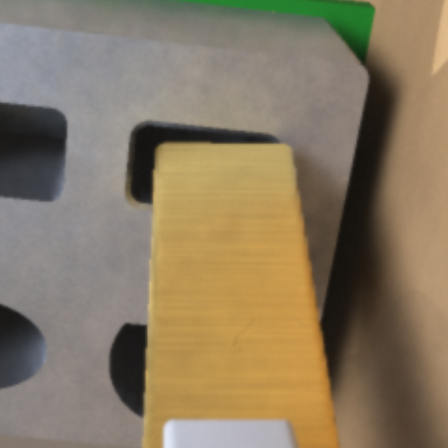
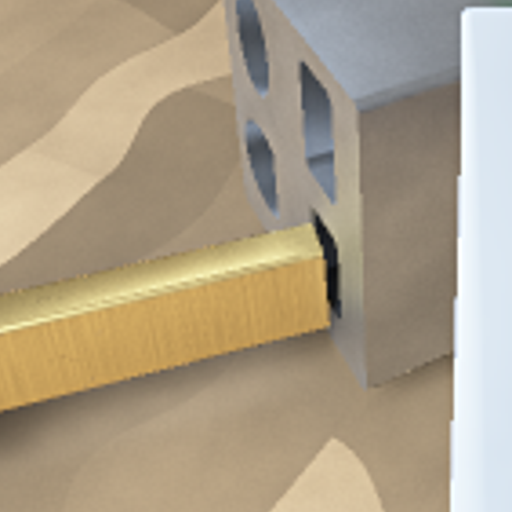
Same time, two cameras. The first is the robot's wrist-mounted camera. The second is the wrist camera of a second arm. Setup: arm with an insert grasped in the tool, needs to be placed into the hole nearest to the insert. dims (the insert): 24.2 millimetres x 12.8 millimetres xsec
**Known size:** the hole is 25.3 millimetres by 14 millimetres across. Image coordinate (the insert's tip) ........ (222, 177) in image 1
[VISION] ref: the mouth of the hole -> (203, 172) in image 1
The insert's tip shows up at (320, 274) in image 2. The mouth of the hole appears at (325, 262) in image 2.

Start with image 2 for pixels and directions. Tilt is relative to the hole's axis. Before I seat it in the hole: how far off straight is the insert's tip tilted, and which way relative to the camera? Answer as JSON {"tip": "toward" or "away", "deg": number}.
{"tip": "toward", "deg": 7}
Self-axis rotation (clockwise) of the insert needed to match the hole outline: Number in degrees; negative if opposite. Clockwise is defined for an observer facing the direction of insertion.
6
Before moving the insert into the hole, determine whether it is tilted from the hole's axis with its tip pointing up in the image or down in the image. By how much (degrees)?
down, 8°
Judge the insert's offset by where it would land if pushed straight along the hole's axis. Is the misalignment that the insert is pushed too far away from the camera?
Yes
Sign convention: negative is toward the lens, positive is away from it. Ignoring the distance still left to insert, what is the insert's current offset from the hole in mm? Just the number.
2.7
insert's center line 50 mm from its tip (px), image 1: (231, 335)
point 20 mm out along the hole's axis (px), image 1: (207, 207)
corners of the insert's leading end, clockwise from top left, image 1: (155, 142), (293, 143), (288, 211), (155, 210)
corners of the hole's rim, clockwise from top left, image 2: (310, 206), (335, 244), (339, 318), (315, 280)
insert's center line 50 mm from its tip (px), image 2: (108, 326)
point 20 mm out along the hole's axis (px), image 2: (247, 293)
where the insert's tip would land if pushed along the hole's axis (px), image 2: (325, 272)
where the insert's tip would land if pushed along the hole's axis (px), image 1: (222, 175)
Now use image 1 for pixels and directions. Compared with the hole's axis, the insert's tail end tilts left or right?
left
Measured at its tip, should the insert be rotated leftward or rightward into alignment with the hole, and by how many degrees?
Leftward, 3°
